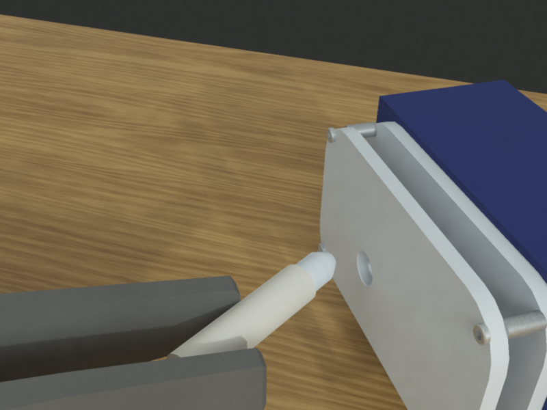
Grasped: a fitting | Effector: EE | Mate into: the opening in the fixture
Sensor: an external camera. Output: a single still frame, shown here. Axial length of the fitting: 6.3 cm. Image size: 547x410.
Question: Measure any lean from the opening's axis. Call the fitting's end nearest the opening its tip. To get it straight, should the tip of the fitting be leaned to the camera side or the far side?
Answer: Lean it 25° to the camera side.

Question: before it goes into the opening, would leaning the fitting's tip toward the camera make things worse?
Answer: no

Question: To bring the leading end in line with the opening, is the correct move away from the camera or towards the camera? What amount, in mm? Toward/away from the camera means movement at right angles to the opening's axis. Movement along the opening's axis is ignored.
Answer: 0.9 mm towards

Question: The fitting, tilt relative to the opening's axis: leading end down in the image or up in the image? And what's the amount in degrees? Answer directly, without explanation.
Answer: 21° up

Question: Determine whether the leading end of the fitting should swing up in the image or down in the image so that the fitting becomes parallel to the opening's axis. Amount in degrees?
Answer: 21° down

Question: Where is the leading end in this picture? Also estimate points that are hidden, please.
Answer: [328, 259]

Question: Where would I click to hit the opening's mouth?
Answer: [364, 268]

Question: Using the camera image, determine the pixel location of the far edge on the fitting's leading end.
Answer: [323, 262]

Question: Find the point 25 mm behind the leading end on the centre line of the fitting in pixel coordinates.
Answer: [277, 300]

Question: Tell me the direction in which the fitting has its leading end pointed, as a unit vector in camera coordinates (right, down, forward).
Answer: [0.65, -0.42, 0.63]

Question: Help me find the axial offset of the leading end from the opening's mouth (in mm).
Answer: 10.9

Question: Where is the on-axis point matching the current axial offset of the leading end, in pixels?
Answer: [332, 274]

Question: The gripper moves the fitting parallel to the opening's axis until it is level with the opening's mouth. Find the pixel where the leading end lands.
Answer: [360, 253]
